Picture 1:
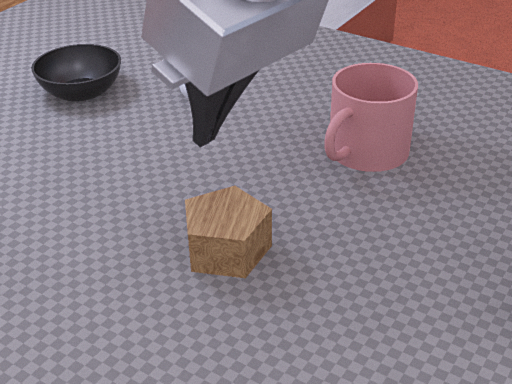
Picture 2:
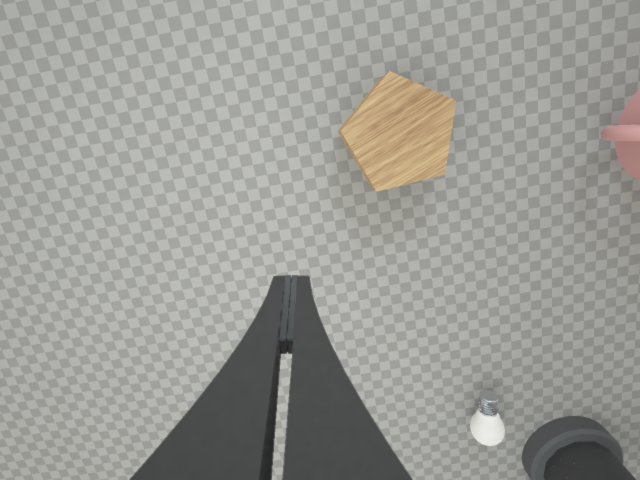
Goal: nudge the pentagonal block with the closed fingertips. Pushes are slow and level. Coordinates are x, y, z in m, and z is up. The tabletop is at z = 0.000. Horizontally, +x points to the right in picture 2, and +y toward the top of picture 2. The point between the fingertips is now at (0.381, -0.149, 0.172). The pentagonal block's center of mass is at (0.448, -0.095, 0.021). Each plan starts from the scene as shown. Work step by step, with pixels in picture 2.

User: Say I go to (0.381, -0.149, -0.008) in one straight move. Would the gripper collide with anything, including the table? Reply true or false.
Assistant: Path of the gripper's tip: (292, 281) to (305, 200)
Height above the table: 0.172 m to -0.008 m
After 0.172 m, a finger hits the table at (304, 206).
Answer: true

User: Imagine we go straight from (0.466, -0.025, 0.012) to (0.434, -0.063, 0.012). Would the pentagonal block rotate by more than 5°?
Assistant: Center of mass: (395, 134)
Path: (423, 31) to (375, 89)
Looking along the push, its line passes 0.032 m right of the center of mass.
Pushing on the right turns it counterclockwise.
Answer: Yes.

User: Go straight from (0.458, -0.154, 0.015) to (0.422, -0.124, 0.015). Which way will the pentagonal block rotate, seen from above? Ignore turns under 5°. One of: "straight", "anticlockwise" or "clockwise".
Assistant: Center of mass: (395, 134)
Path: (401, 211) to (357, 174)
Looking along the push, its line passes 0.040 m left of the center of mass.
Pushing on the left turns it clockwise.
Answer: clockwise

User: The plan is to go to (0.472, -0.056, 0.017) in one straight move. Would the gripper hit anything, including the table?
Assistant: Path of the gripper's tip: (292, 281) to (429, 78)
Height above the table: 0.172 m to 0.017 m
After 0.168 m, a finger hits the pentagonal block at (412, 103).
Answer: Yes.

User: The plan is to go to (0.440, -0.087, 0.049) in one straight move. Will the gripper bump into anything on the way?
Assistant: Path of the gripper's tip: (292, 281) to (391, 121)
Height above the table: 0.172 m to 0.049 m
Nothing is in the way.
Answer: No.

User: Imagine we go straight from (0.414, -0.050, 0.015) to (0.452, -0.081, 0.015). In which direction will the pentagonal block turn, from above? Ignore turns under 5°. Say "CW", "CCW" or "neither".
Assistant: Center of mass: (395, 134)
Path: (349, 70) to (399, 115)
Looking along the push, its line passes 0.013 m left of the center of mass.
Pushing on the left turns it clockwise.
Answer: CW

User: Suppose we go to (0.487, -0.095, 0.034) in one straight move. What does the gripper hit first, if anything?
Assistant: Path of the gripper's tip: (292, 281) to (454, 134)
Height above the table: 0.172 m to 0.034 m
After 0.171 m, a finger hits the pentagonal block at (444, 144).
Answer: The pentagonal block
